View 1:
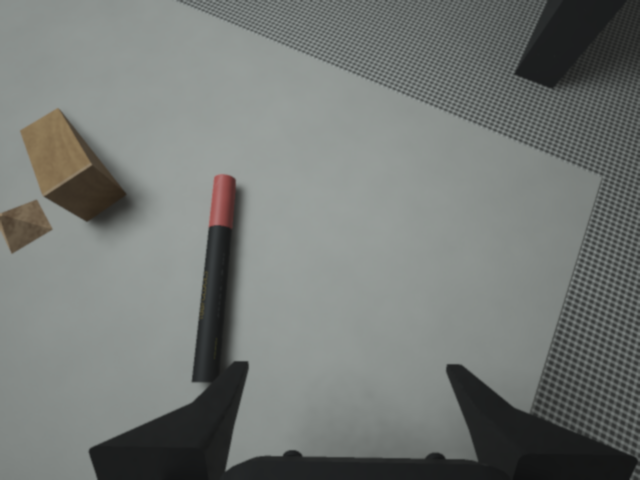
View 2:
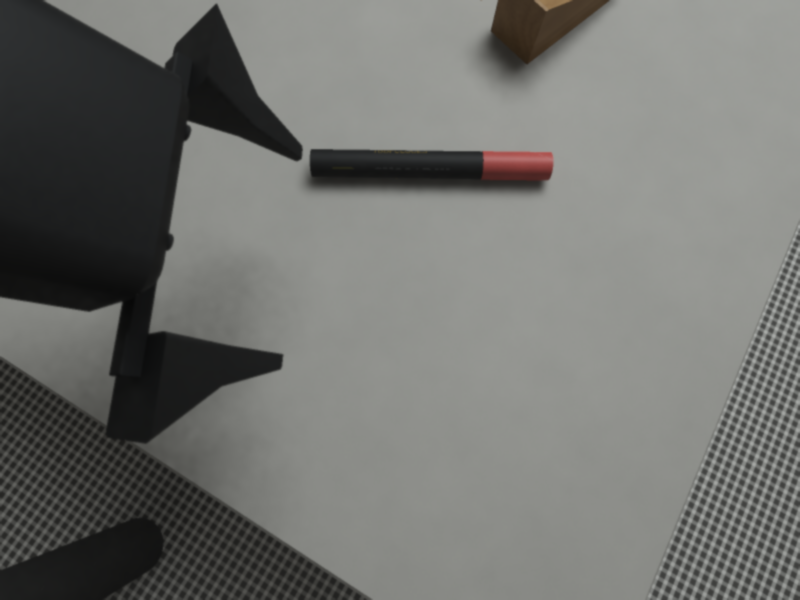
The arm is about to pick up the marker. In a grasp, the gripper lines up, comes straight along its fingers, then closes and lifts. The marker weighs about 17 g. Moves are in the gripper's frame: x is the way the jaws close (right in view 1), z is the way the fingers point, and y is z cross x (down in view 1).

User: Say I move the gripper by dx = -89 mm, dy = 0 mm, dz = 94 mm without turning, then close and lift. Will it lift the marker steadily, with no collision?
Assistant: Yes
